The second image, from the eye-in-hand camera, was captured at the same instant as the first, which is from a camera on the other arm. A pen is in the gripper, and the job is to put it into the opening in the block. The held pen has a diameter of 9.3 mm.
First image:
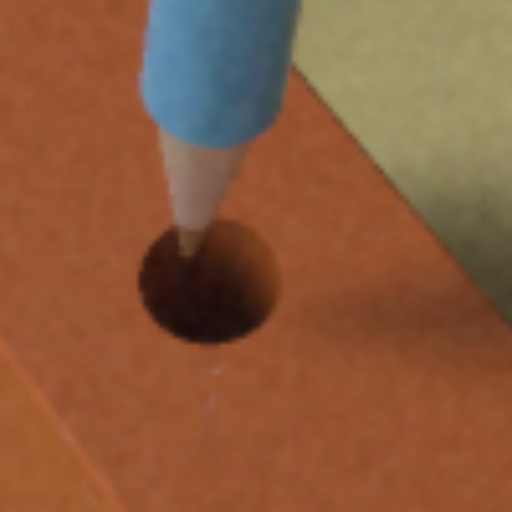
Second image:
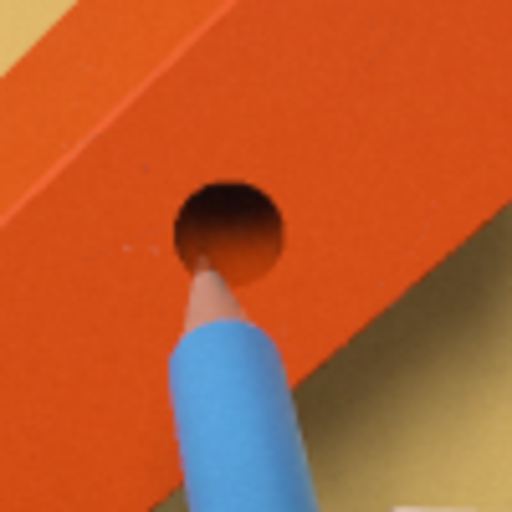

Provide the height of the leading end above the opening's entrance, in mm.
9.0
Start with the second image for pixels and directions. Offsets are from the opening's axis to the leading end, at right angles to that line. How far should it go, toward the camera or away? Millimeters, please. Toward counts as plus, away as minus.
-1.2 mm
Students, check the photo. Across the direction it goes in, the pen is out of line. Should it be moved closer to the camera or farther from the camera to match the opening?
Farther
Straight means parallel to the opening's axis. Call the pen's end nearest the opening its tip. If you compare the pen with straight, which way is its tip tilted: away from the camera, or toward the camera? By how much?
Toward the camera, 5 degrees
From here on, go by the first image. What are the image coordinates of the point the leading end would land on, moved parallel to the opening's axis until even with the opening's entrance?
[190, 309]
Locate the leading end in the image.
[188, 251]
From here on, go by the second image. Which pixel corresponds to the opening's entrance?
[229, 235]
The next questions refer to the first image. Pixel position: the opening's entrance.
[210, 280]
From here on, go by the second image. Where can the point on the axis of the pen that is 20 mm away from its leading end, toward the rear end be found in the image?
[225, 371]
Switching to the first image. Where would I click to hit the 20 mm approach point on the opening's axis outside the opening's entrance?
[207, 142]
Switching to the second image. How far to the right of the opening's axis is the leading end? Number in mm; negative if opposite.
-2.5
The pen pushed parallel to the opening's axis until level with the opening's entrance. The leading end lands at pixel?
[201, 224]
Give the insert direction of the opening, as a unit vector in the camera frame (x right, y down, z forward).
[-0.07, -0.56, 0.83]
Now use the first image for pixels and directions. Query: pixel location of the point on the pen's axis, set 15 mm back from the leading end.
[206, 131]
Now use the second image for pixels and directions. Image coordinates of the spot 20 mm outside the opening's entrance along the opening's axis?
[234, 321]
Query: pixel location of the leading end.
[202, 260]
